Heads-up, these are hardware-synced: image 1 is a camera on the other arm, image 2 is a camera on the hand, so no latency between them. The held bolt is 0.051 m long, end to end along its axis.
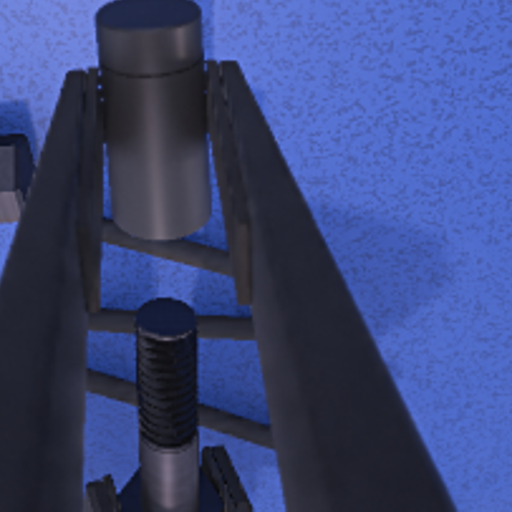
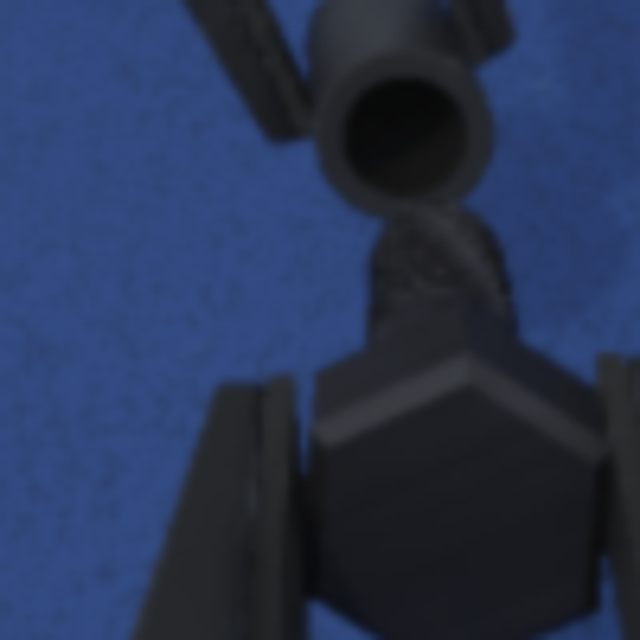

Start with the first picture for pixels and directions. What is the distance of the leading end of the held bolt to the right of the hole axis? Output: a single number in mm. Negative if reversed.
-0.6
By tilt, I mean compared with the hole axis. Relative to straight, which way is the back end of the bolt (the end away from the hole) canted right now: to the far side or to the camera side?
Camera side
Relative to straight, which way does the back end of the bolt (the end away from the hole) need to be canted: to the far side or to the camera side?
Far side
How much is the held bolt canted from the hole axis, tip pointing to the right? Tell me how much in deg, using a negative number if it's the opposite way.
3
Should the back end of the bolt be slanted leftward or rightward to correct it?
It should be slanted rightward.
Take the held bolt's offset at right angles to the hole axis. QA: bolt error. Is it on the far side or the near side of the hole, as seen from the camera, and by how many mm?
Far side, 4.0 mm
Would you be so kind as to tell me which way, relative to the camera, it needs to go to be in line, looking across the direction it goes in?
Toward the camera
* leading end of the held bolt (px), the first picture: (165, 315)
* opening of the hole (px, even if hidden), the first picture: (161, 210)
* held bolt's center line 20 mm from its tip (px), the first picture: (167, 409)
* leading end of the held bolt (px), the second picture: (436, 264)
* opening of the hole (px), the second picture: (404, 137)
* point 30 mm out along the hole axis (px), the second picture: (430, 241)
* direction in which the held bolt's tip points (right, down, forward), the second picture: [0.02, -0.17, 0.99]
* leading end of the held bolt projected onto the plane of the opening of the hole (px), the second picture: (414, 175)
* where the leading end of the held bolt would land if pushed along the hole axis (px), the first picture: (157, 197)
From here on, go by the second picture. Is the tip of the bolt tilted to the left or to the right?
The tip is tilted to the right.
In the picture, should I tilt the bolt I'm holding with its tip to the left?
Yes
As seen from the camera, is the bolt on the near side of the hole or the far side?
far
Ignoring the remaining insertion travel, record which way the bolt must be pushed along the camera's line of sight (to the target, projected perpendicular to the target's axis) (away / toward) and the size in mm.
Toward, 4.0 mm
